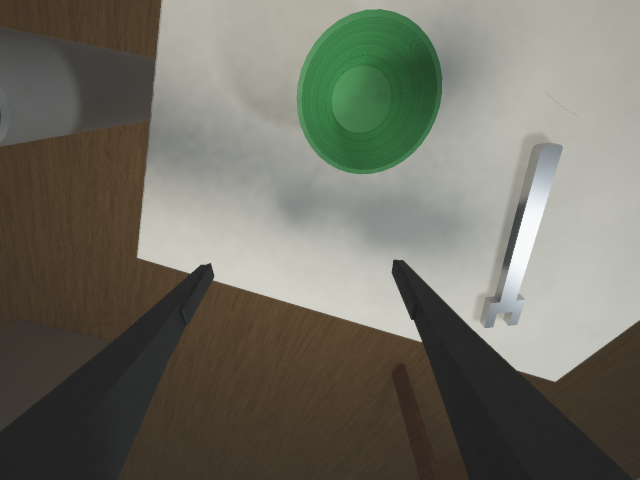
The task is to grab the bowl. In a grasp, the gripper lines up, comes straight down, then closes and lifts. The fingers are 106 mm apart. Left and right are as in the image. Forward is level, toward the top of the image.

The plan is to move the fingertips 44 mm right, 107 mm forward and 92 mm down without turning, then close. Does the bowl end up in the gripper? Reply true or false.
true

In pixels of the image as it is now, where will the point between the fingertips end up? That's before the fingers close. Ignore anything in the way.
[366, 65]

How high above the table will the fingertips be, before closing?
23 mm
